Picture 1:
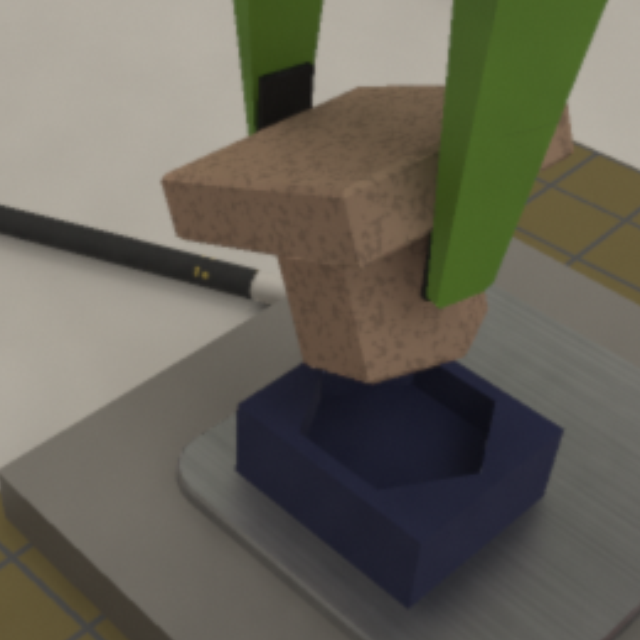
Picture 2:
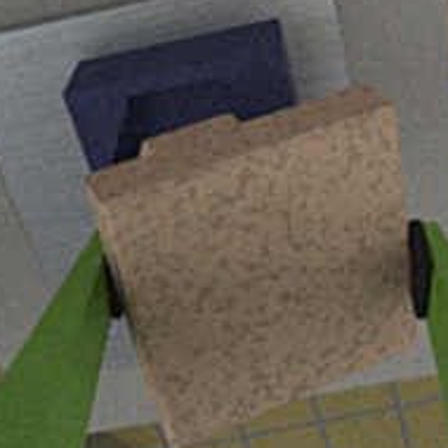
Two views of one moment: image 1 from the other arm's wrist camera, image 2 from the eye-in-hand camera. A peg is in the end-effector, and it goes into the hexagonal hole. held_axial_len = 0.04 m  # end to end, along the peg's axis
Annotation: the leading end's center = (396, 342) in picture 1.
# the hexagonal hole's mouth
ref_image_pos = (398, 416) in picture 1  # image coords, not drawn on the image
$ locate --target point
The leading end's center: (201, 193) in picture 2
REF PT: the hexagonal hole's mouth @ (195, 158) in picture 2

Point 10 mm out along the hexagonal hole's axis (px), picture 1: (404, 379)
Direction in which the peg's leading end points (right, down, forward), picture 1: [0.27, 0.87, 0.42]
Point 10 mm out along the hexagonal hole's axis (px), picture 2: (192, 179)
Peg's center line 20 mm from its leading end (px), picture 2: (237, 234)
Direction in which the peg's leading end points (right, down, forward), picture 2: [-0.40, -0.40, 0.83]
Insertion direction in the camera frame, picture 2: [0.00, -0.50, 0.86]
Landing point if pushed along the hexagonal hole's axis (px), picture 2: (206, 153)
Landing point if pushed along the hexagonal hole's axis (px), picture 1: (386, 411)
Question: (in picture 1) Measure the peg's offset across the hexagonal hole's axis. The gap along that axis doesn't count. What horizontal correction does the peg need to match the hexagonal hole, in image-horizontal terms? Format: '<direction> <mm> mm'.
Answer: right 2.5 mm
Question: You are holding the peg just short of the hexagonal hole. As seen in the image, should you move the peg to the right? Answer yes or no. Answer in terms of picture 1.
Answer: Yes
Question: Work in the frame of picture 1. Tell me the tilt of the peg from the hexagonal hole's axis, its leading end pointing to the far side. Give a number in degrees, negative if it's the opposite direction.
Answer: -15
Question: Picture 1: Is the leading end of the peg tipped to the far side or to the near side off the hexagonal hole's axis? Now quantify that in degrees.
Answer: 15° to the near side
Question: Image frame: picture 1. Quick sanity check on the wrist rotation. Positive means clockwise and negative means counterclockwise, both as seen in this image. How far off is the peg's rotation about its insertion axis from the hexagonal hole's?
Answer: 3°
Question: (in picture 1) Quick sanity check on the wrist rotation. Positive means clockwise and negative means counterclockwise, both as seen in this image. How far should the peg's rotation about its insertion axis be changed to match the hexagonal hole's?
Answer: -3°
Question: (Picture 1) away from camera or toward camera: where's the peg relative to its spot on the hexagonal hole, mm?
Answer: away from camera, 1.0 mm
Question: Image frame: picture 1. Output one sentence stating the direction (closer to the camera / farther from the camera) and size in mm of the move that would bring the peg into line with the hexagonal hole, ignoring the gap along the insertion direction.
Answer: Move it 1.0 mm closer to the camera.
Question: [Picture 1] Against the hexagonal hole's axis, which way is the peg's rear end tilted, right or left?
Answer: Left
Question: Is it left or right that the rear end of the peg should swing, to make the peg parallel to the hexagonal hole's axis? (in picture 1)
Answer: Right
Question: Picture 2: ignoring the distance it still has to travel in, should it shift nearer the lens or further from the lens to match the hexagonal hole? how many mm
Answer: further from the lens, 1.5 mm
